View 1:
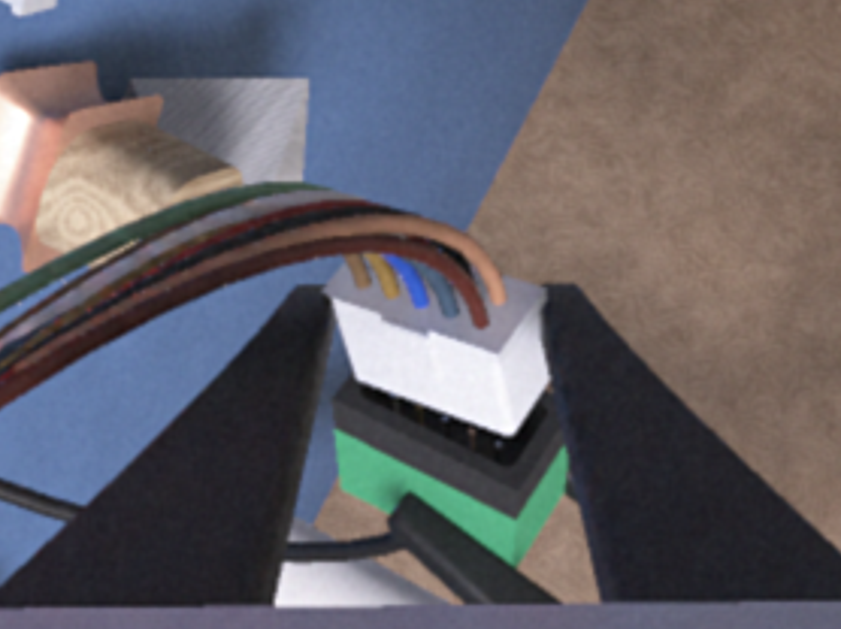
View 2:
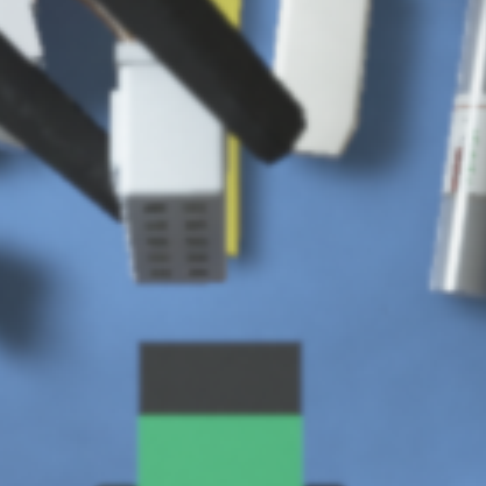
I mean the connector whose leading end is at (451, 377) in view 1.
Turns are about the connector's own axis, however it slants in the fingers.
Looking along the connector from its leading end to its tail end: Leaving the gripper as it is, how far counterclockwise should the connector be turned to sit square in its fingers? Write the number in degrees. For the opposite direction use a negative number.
-31.5

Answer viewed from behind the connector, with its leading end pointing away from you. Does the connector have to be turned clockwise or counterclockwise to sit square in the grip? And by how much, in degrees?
Counterclockwise, 31.5 deg

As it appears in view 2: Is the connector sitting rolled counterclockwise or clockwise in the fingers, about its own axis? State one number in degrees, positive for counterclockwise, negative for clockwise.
31.5
